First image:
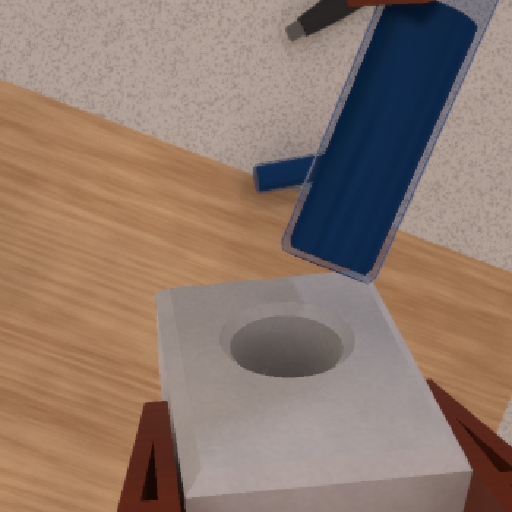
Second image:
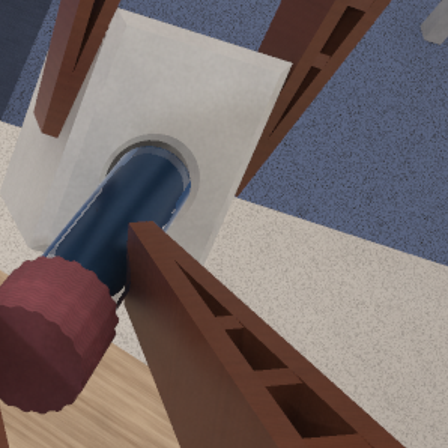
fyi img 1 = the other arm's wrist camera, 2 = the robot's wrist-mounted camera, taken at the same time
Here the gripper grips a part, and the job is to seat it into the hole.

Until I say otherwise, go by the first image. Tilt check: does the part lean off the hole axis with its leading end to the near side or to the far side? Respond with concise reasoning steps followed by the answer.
If it were straight, the part would be seen about 61° from end-on
It's seen about 89° from end-on
Its rear end leans 89 - 61 = 28° to the far side, so its leading end points to the near side
=> Near side
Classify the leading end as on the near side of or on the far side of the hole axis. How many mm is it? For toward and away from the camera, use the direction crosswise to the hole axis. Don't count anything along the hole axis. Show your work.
The first image: leading end at (325, 267), hole at (286, 337)
The second image: leading end at (153, 179), hole at (149, 184)
Let g be the gap along the axis, d the offset away from the first image's camera, and s the offset to the right in the first image
s ≈ 4.4 mm
In the first image it looks 8.9 mm out along the axis: 0.83 g + 0.56 d - 0.01 s = 8.9
In the second image it looks -0.9 mm across the axis (down is positive): 0.99 d + 0.13 s = -0.9
Solving: g = 11.8 mm, d = -1.5 mm
=> 1.5 mm to the near side
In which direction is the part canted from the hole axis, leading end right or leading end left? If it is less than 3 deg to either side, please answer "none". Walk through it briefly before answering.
Leading end at (325, 267)
30 mm back along its center line: (429, 20)
If it were straight, that would be at (345, 7)
The difference has a component of 94.1 px right
At about 9.42 px/mm, that's 94.1 / 9.42 = 10.0 mm
Its rear end leans asin(10.0 / 30) = 19° that way, so its leading end points left
=> Left
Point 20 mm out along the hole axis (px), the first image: (293, 199)
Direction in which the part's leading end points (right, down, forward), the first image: [-0.35, 0.90, 0.27]
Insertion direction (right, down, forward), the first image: [0.07, 0.76, 0.65]
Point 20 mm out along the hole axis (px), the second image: (184, 213)
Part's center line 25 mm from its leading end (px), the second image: (103, 248)
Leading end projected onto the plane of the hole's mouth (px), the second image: (134, 164)
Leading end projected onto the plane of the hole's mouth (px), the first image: (319, 345)
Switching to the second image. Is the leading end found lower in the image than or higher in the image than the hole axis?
Higher
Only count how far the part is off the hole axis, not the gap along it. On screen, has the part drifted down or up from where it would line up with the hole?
Up
